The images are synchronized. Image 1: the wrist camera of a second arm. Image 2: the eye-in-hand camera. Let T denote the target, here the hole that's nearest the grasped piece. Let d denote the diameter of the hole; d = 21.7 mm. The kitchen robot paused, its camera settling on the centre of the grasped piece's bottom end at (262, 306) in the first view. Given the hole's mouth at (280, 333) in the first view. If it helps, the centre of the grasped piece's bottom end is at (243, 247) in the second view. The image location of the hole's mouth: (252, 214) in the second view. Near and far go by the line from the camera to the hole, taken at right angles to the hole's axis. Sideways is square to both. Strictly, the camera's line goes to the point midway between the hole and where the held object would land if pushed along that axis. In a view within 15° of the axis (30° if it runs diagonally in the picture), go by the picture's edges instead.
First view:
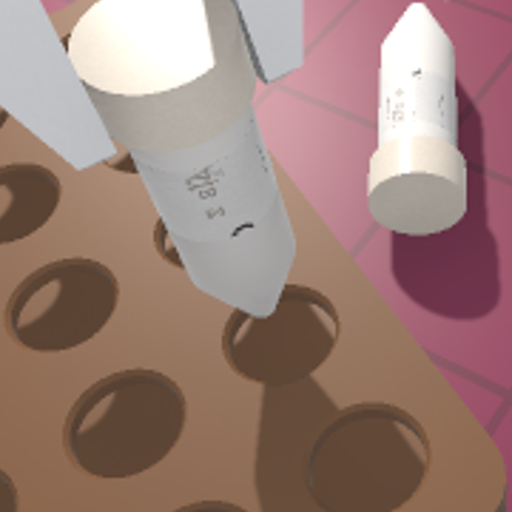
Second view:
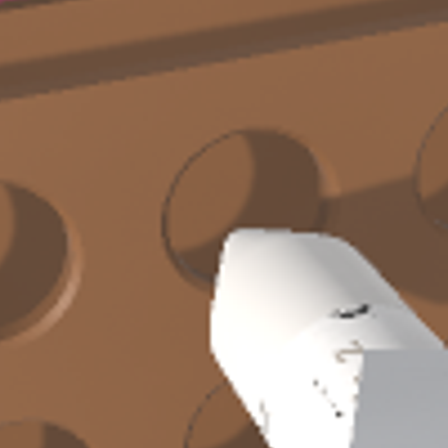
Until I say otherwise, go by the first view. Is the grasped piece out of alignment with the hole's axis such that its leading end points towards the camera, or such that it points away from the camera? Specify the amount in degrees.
away, 1°
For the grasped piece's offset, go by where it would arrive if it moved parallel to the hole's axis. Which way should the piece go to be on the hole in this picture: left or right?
right
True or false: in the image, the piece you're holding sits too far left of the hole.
True
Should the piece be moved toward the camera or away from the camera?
toward the camera
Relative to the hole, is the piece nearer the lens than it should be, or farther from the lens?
Farther
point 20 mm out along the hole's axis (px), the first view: (258, 275)
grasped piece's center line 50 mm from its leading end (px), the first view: (194, 136)
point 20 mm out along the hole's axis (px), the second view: (307, 285)
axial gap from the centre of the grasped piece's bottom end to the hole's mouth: 6 mm
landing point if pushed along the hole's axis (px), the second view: (227, 225)
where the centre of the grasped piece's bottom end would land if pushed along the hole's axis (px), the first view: (269, 324)
